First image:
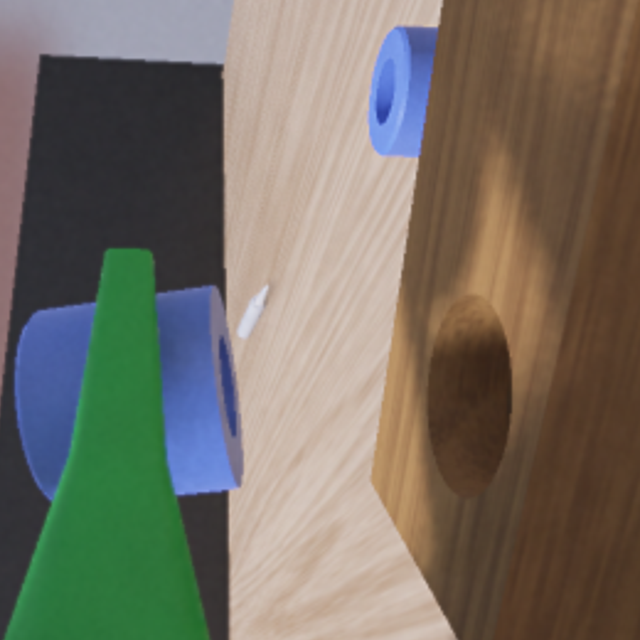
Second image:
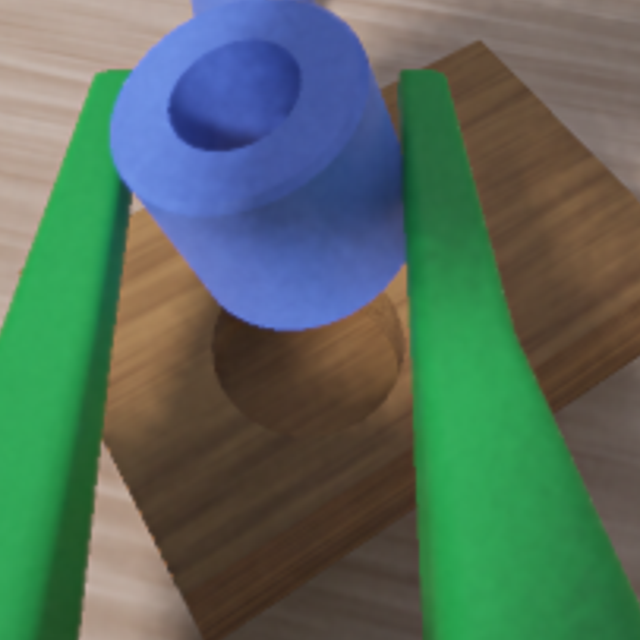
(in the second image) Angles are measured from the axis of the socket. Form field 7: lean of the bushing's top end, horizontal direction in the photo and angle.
Left, 15°

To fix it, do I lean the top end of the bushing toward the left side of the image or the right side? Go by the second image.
Right side
